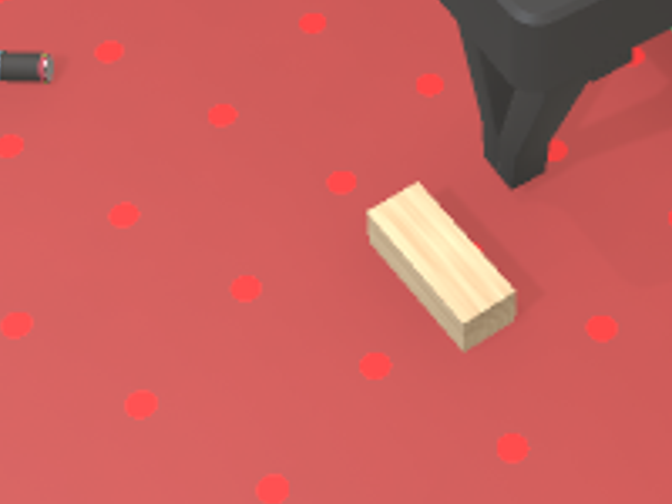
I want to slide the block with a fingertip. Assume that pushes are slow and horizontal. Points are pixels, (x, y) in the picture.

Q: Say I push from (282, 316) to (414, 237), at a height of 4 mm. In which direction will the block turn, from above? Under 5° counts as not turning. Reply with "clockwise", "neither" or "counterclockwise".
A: clockwise
